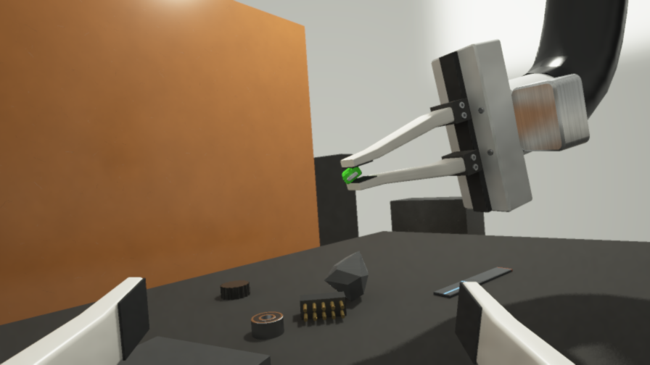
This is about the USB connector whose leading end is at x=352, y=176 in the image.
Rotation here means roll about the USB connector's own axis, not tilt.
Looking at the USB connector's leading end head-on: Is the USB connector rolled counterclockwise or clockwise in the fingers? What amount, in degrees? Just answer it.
23° counterclockwise
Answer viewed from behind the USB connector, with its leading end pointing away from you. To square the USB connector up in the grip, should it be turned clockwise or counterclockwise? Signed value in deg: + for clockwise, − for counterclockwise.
-23
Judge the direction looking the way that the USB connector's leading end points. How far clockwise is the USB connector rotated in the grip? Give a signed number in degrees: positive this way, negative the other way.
+23
